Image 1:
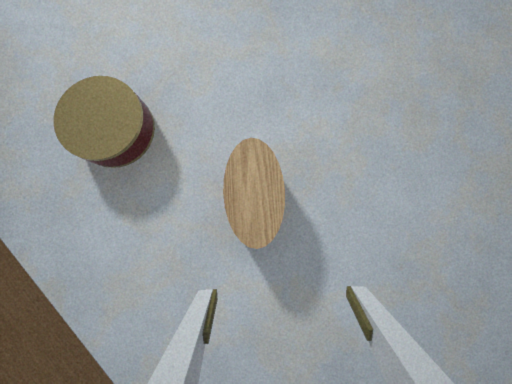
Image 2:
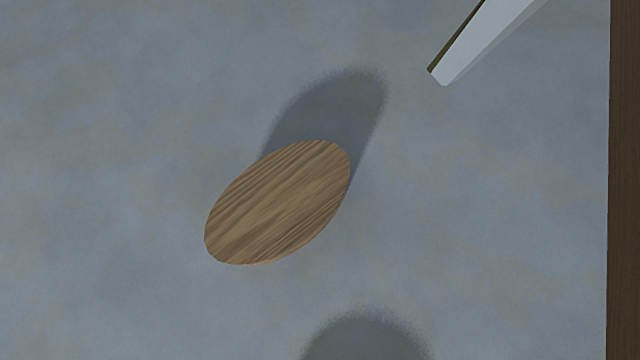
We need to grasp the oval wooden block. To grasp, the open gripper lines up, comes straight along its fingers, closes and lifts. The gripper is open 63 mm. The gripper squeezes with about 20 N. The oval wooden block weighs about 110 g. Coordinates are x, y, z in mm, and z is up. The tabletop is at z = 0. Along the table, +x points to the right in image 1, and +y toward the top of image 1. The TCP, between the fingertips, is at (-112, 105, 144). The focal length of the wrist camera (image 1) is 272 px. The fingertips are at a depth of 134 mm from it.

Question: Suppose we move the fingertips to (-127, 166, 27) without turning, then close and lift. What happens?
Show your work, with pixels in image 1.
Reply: Open fingertips: (221, 197) and (288, 195)
Their height above the table: 27 mm
Way in: clear.
The fingers overlap it by 16 mm from their tips.
Width at the pads: 55 mm
Once gripped, the pads press on it head-on.
Weight: about 110 g
Center of mass: (254, 194)
The pads can hold that.
Answer: It's held firmly, and lifts cleanly.
